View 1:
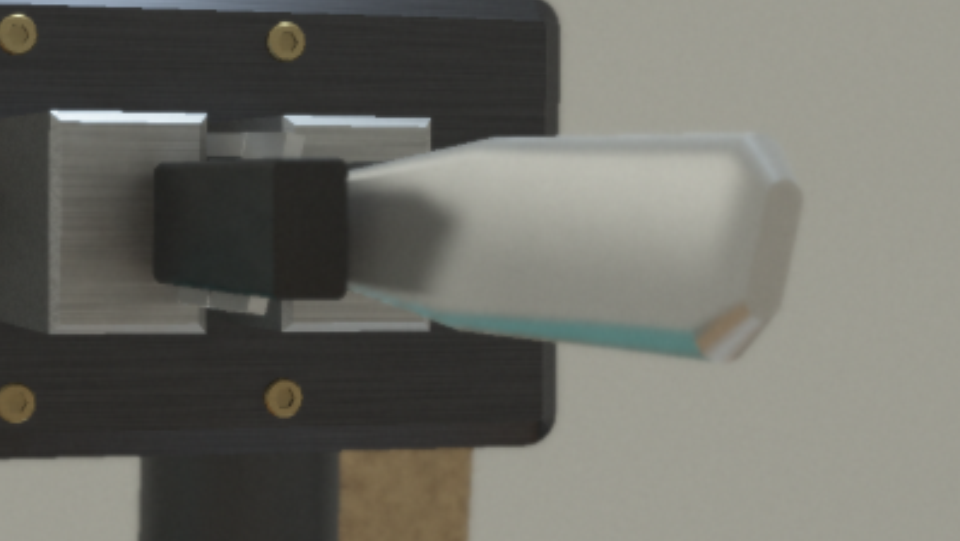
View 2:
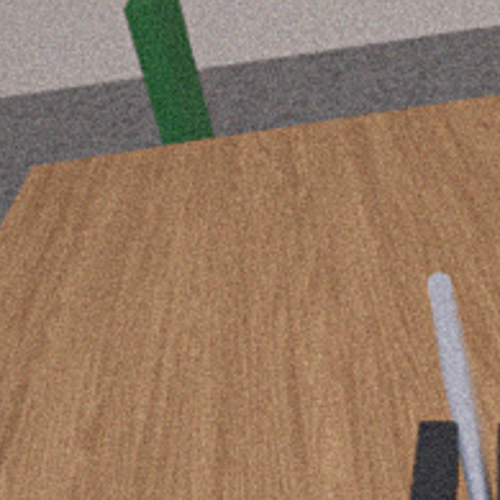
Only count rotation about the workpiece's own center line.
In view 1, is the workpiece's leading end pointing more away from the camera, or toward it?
toward
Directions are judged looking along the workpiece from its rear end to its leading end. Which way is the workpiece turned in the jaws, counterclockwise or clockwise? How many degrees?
counterclockwise, 13 deg
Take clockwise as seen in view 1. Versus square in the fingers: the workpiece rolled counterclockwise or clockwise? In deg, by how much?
clockwise, 13 deg
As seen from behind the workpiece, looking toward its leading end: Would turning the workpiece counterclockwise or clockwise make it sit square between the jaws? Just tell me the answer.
clockwise
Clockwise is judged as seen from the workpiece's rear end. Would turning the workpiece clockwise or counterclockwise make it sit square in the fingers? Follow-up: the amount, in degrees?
clockwise, 13 deg
